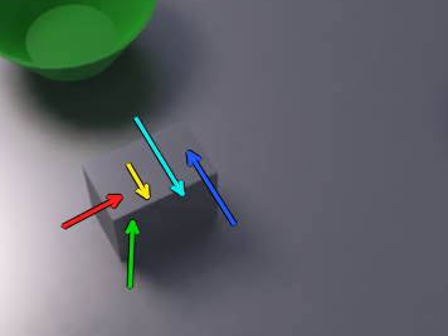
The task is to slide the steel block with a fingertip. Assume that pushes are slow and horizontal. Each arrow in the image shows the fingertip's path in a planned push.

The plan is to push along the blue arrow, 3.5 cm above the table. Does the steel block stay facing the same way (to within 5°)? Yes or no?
No
